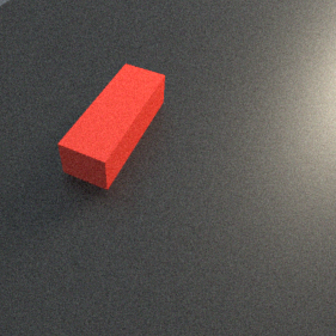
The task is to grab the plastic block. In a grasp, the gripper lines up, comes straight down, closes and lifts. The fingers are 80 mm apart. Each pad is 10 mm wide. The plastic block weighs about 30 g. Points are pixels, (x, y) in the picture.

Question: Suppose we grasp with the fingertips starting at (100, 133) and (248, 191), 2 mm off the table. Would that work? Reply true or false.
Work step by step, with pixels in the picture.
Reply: Way in: a finger hits the plastic block at (86, 110).
Answer: false
